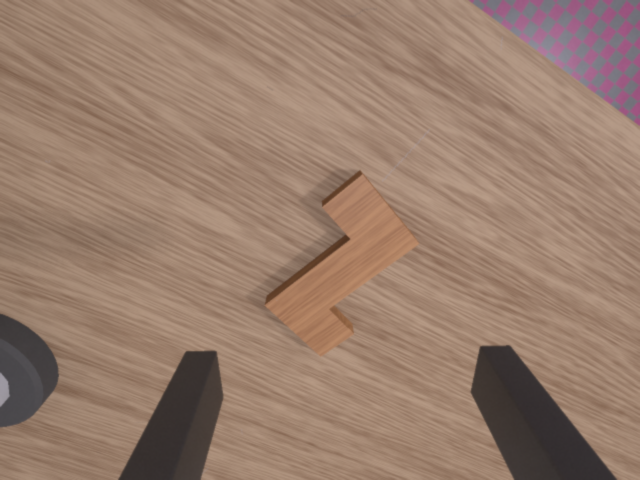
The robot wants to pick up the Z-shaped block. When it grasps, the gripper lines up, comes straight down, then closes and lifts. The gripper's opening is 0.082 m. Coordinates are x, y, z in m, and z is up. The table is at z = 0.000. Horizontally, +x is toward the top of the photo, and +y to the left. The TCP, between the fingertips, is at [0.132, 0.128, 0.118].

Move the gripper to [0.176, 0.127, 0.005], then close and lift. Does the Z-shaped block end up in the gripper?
No.
